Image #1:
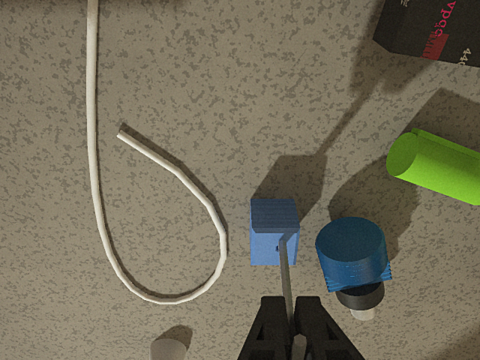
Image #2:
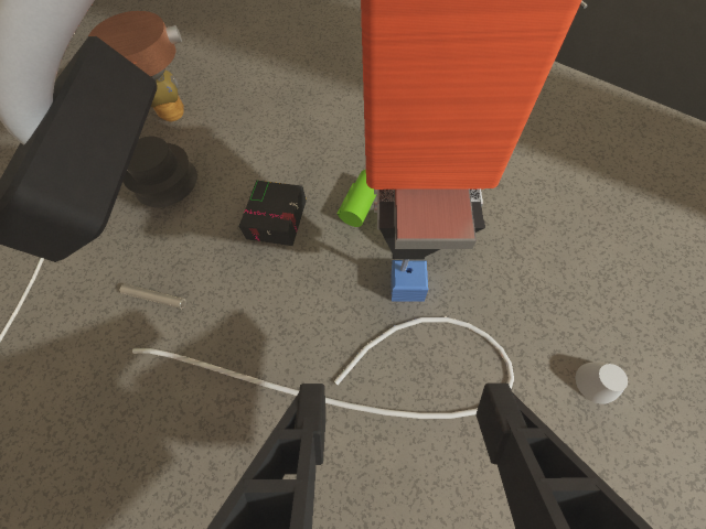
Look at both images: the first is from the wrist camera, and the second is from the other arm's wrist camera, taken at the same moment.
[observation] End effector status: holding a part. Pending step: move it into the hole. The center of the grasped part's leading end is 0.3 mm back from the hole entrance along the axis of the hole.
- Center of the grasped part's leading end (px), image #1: [282, 242]
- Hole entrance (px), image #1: [280, 248]
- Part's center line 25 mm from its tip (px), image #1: [286, 291]
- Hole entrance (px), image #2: [409, 270]
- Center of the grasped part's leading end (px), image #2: [403, 269]
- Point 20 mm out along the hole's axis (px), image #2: [411, 255]
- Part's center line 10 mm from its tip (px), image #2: [405, 262]
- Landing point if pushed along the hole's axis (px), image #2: [403, 269]
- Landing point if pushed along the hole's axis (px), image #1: [282, 242]
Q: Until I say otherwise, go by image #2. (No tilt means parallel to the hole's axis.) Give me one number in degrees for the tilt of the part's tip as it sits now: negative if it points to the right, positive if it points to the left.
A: +4°
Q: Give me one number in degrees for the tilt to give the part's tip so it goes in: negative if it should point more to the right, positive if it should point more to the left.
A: -4°
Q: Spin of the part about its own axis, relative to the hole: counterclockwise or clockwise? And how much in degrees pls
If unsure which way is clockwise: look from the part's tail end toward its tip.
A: Can't tell exactly from this view: probably between 12 deg clockwise and 23 deg counterclockwise. A closer look or another angle would help.
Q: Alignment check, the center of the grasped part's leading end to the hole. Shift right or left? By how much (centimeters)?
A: 0.4 cm right
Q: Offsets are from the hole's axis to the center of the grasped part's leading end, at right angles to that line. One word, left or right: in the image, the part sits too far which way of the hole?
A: left
